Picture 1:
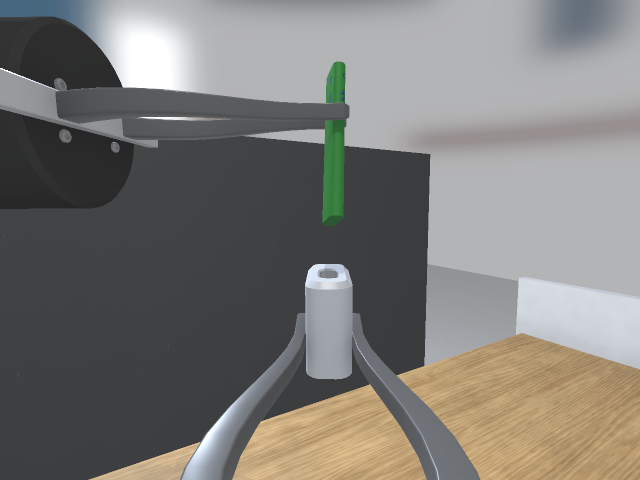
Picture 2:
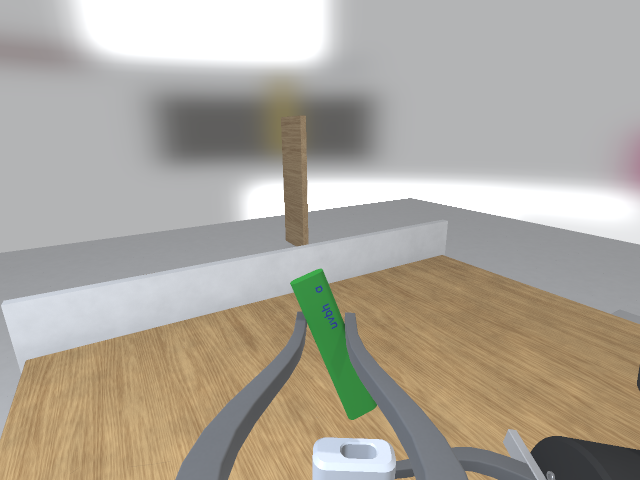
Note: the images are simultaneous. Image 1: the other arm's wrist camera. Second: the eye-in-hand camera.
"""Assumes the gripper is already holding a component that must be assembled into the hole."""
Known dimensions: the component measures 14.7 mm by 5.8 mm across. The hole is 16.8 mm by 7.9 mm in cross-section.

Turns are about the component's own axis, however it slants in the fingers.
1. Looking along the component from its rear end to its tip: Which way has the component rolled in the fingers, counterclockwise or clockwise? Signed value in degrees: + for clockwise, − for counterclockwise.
-16
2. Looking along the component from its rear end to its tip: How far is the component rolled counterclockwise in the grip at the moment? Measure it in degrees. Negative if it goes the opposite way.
16
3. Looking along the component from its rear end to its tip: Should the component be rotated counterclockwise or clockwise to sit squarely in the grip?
Clockwise
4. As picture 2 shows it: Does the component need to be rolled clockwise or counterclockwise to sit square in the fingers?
Clockwise
